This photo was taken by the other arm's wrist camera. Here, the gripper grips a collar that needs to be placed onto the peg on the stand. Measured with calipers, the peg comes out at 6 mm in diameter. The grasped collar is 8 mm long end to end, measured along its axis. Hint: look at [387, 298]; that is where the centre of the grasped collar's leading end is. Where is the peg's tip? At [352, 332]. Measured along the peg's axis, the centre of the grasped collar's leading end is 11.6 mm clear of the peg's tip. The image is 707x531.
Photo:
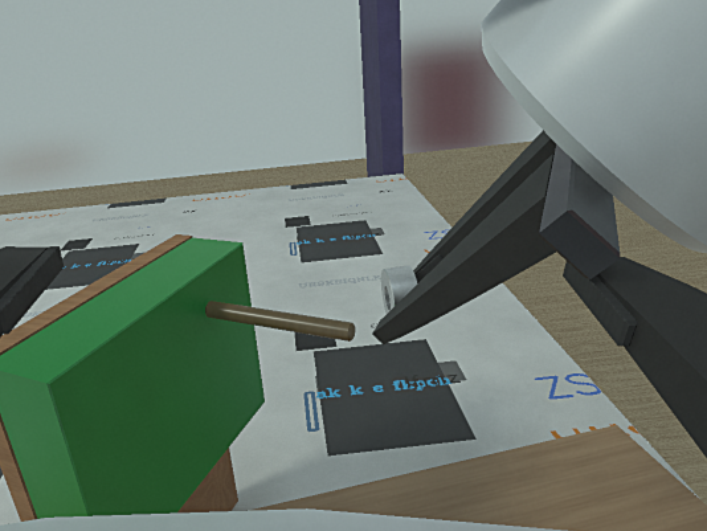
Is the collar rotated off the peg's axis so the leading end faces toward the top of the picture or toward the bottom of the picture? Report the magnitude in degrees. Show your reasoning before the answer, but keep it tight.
Leading end at [387, 298]
10 mm back along its center line: [420, 293]
If it were straight, that would be at [420, 302]
The difference has a component of 9.7 px toward the top of the picture
At about 3.39 px/mm, that's 9.7 / 3.39 = 2.9 mm
Its back end leans asin(2.9 / 10) = 17° that way, so its leading end points toward the bottom of the picture
Answer: 17° down
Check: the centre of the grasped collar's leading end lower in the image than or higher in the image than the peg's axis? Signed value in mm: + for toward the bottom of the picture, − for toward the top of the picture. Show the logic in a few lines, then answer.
Leading end at [387, 298], peg at [352, 332]
Gap along the axis ≈ 11.6 mm
Pushed straight on, it lands at [351, 293]
Its miss has a component of 37.7 px toward the top of the picture
Scale that way ≈ 3.23 px/mm
Offset = 37.7 / 3.23 = 11.7 mm
Answer: -11.7
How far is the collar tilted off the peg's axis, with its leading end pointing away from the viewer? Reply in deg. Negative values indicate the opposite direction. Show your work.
If it were straight, the collar would be seen about 74° from end-on
It's seen about 100° from end-on
Its back end leans 100 - 74 = 26° away from the viewer, so its leading end points toward the viewer
Answer: -26
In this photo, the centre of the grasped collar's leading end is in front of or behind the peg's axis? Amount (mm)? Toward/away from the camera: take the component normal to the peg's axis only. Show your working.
Leading end at [387, 298], peg at [352, 332]
Gap along the axis ≈ 11.6 mm
Pushed straight on, it lands at [351, 293]
Its miss has a component of 6.7 px toward the viewer
Scale that way ≈ 1.07 px/mm
Offset = 6.7 / 1.07 = 6.3 mm
Answer: 6.3 mm in front
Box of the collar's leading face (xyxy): [380, 268, 394, 328]
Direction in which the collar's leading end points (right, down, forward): [-0.99, 0.14, -0.03]
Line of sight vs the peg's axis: 71°
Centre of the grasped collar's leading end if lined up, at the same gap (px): [388, 337]
